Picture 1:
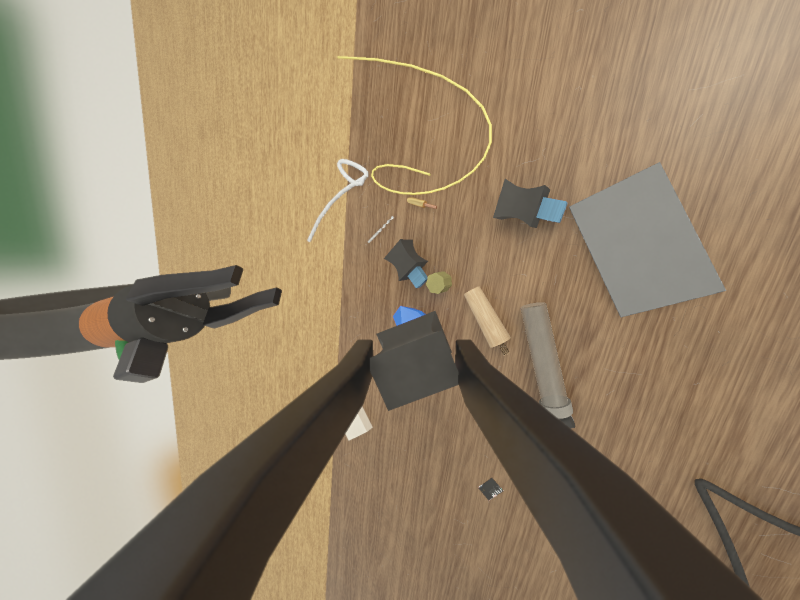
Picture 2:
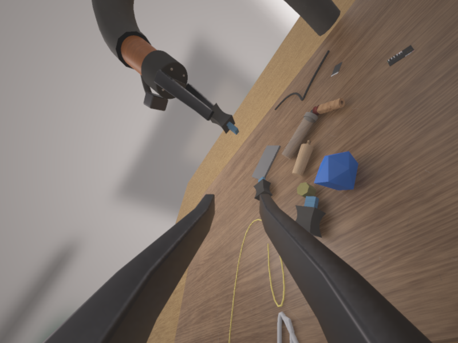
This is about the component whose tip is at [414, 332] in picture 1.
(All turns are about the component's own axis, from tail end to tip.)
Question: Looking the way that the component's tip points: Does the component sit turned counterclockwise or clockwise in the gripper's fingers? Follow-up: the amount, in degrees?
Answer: 22° counterclockwise
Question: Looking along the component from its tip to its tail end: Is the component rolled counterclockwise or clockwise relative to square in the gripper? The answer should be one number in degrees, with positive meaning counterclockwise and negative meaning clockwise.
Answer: -22
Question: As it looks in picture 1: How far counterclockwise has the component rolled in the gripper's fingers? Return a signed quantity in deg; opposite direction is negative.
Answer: 22
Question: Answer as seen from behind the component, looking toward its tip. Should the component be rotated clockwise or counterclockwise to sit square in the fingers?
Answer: Clockwise
